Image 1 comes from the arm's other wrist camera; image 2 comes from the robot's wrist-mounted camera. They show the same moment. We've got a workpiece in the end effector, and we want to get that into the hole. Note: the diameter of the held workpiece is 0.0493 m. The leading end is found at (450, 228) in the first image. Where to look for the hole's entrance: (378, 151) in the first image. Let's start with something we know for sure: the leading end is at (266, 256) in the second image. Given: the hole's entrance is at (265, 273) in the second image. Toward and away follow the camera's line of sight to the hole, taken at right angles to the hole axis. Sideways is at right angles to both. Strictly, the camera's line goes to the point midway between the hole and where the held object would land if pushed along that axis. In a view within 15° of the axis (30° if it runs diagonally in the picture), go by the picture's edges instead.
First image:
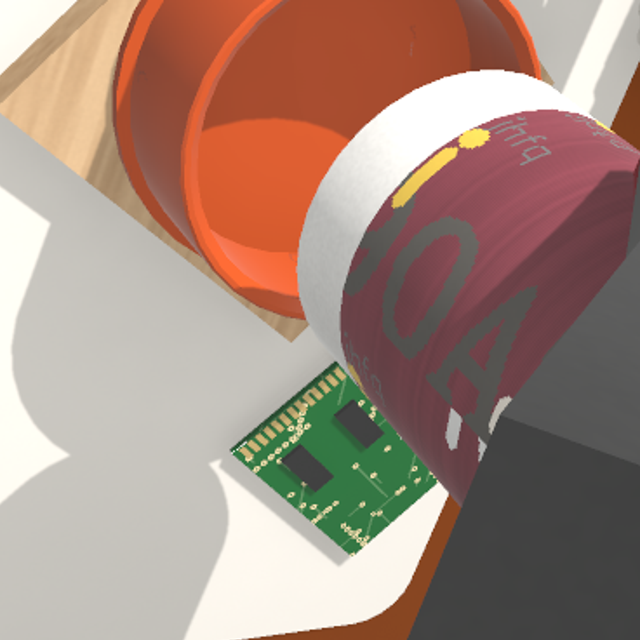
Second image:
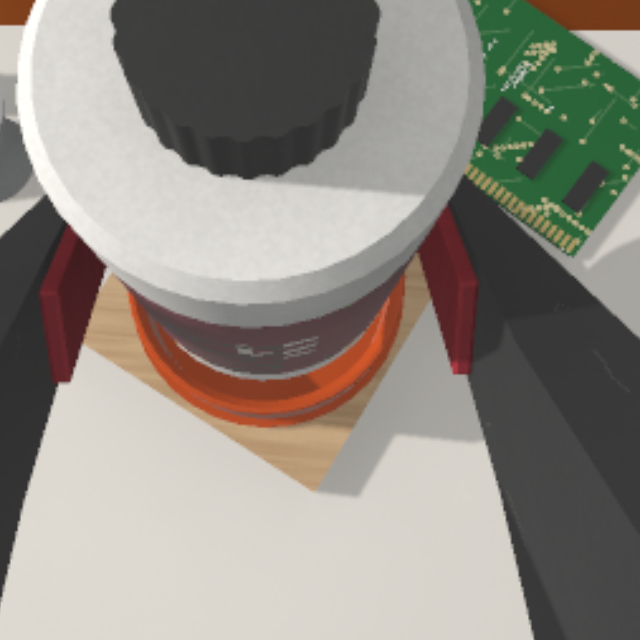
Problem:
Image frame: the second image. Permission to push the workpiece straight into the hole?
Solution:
Yes. It's lined up and straight, so push it straight in.
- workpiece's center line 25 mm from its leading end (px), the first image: (547, 318)
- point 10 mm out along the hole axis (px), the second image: (264, 264)
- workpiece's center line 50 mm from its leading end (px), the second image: (260, 186)
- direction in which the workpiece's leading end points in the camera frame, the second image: [0.02, 0.22, 0.97]
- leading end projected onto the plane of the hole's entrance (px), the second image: (268, 278)
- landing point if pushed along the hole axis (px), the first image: (370, 154)
